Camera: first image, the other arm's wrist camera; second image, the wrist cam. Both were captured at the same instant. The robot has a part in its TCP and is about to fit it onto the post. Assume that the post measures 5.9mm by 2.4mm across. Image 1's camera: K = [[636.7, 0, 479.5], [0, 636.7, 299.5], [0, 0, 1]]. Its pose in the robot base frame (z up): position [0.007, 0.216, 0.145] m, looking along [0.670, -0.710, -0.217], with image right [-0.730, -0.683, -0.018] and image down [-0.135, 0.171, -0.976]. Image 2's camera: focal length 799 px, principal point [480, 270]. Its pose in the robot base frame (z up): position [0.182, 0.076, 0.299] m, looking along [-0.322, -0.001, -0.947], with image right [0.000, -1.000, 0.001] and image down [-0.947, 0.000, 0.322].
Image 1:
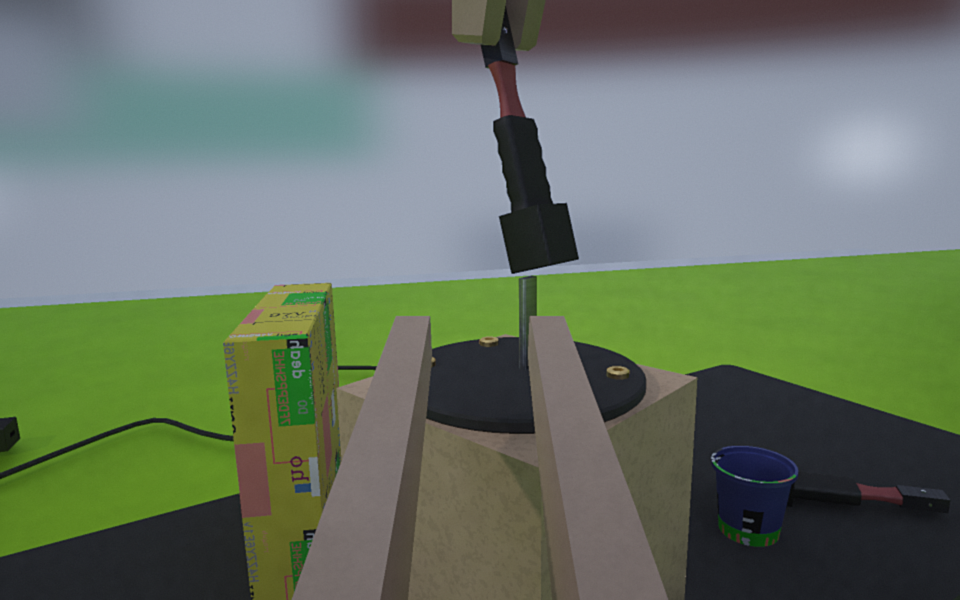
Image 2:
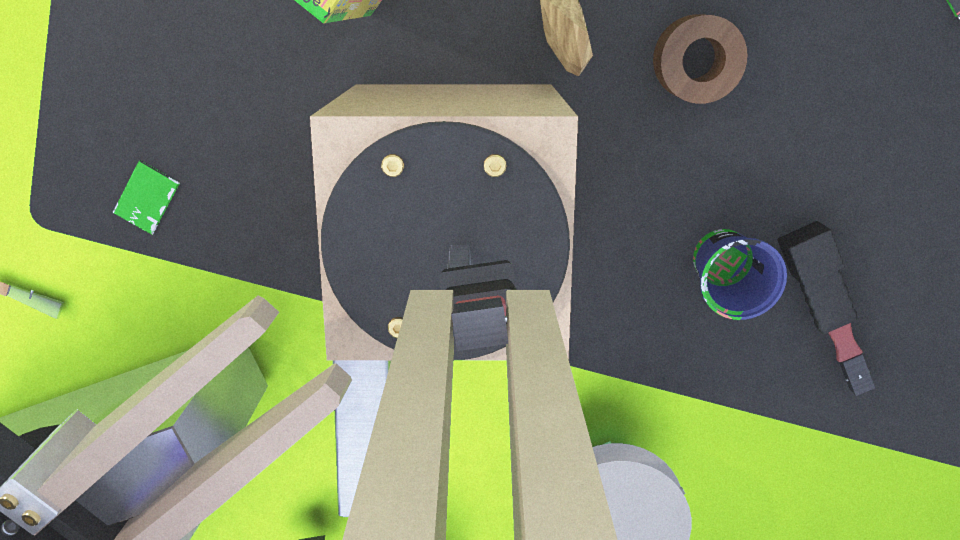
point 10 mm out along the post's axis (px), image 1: [527, 241]
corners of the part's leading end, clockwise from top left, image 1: [509, 274], [551, 265], [580, 259], [540, 268]
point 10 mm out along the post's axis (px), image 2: [456, 294]
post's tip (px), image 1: [527, 277]
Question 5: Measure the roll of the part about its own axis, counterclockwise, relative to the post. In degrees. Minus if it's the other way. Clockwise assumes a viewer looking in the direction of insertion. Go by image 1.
+8
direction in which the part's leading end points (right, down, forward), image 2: [0.00, -0.05, 1.00]
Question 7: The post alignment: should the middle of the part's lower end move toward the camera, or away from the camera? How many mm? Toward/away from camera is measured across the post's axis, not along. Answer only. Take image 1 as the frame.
toward, 3 mm
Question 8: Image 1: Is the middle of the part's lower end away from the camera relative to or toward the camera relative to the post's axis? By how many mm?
away, 3 mm
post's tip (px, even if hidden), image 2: [457, 279]
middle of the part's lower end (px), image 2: [479, 291]
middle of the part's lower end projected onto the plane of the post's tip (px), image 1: [545, 275]
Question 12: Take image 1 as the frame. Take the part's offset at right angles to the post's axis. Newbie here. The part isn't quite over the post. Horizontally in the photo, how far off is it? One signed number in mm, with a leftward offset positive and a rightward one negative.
-5 mm
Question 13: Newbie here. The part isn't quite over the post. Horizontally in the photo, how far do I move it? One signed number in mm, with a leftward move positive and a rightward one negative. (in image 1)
+5 mm
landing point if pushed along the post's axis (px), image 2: [479, 287]
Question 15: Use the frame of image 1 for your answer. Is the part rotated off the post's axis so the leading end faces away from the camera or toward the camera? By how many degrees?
toward, 10 deg
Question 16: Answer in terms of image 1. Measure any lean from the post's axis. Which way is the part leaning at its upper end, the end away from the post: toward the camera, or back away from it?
Back away from it
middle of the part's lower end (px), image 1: [545, 266]
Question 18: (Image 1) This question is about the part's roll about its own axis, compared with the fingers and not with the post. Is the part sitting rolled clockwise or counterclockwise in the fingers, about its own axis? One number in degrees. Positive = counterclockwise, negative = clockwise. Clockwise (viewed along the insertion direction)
+8
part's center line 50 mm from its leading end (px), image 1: [507, 89]
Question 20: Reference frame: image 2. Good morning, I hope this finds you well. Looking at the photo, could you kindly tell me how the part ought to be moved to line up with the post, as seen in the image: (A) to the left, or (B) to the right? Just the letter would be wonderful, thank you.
A
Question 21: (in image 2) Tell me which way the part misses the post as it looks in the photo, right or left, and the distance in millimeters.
Right, 5 millimeters
